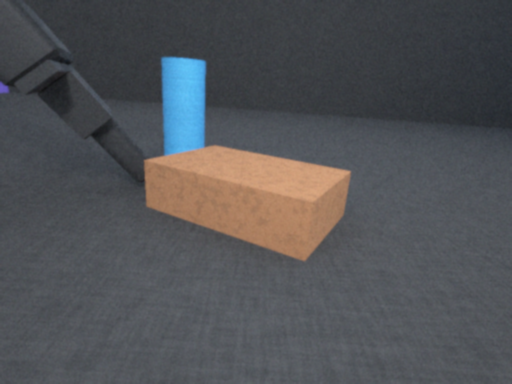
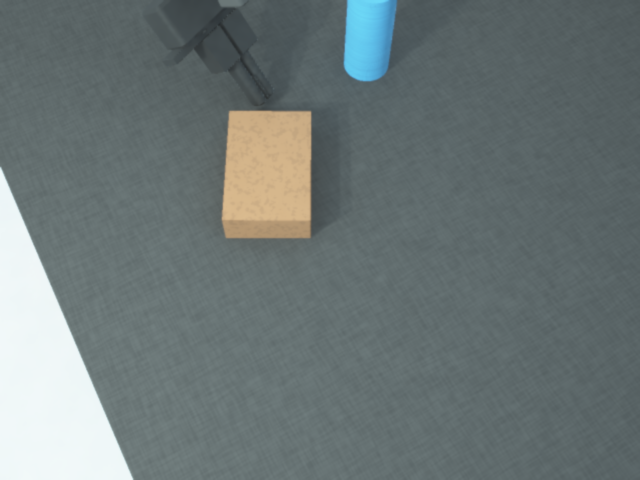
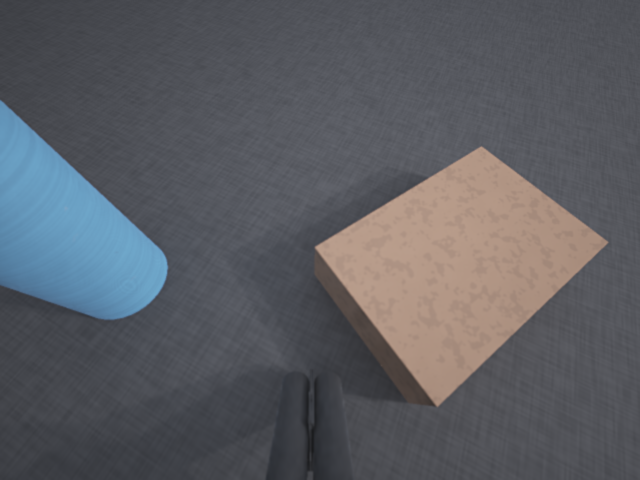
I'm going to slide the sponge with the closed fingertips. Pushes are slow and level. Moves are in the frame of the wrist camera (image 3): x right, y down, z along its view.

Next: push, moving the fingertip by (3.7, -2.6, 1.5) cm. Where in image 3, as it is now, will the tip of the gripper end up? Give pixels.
(397, 309)

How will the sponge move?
It slides along with almost no turn.
